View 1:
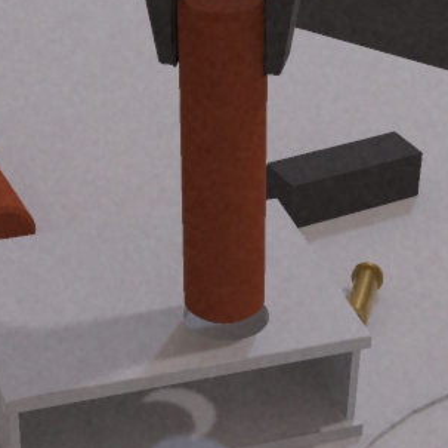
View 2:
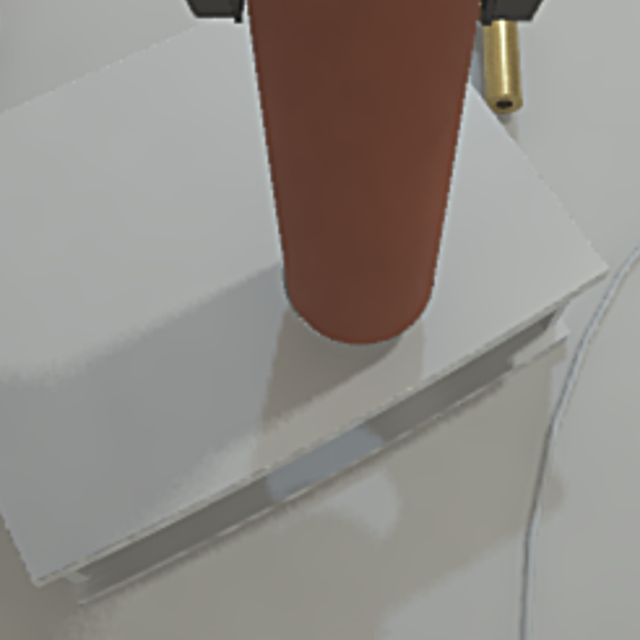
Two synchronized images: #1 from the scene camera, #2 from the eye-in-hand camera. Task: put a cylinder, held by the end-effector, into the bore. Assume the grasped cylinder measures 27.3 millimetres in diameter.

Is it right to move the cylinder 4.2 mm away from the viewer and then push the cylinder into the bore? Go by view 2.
Yes. It's already straight, so go ahead.

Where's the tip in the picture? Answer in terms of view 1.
[224, 304]

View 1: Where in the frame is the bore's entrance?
[226, 314]

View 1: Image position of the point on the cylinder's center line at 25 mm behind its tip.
[224, 241]

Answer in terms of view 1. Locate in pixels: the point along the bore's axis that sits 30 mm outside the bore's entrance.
[228, 241]

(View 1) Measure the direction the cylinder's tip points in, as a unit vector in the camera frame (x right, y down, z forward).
[-0.01, 0.84, 0.55]

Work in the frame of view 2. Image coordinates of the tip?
[360, 279]

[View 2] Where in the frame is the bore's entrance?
[358, 273]

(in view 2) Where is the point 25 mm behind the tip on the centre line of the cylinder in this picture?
[360, 223]

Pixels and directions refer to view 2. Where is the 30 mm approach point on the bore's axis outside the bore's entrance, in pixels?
[364, 207]

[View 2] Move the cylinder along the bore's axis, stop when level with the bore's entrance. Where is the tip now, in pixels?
[358, 293]

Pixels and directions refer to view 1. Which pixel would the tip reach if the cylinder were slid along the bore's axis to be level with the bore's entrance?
[223, 321]

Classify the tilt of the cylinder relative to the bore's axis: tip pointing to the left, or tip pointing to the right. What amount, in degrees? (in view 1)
2 deg right

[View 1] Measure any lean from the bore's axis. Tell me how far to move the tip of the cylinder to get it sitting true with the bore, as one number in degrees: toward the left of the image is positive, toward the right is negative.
2°
